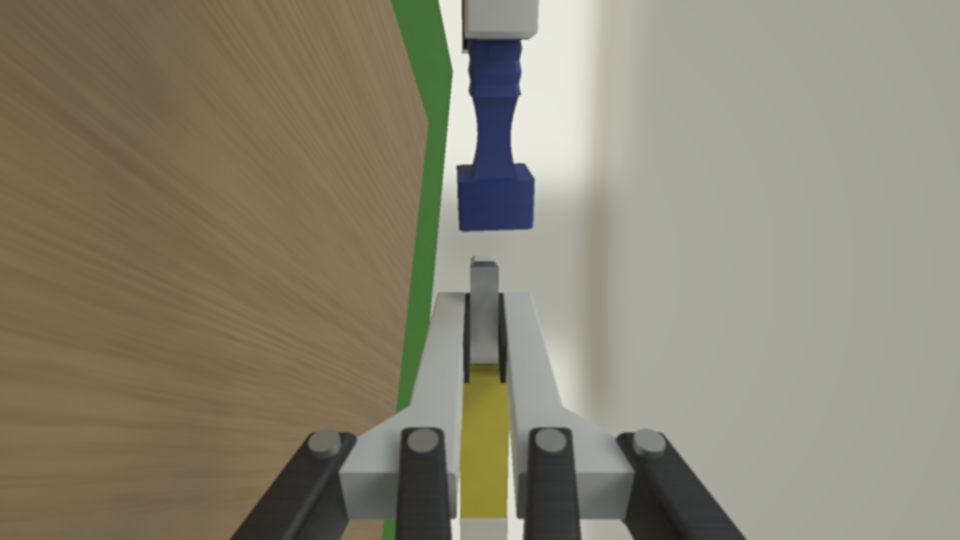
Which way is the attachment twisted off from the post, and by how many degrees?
Counterclockwise, 3°
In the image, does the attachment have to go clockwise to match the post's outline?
Yes.
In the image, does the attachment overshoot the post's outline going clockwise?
No.
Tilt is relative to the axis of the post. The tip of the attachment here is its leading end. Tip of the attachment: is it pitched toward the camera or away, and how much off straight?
Away, 7°
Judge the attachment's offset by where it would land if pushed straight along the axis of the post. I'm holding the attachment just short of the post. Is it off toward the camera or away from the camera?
It's off toward the camera.
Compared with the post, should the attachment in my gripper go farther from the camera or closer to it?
It should go farther from the camera.
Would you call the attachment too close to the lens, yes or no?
Yes
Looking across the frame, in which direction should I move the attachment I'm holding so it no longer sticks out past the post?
To the left.
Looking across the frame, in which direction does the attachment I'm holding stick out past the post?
To the right.
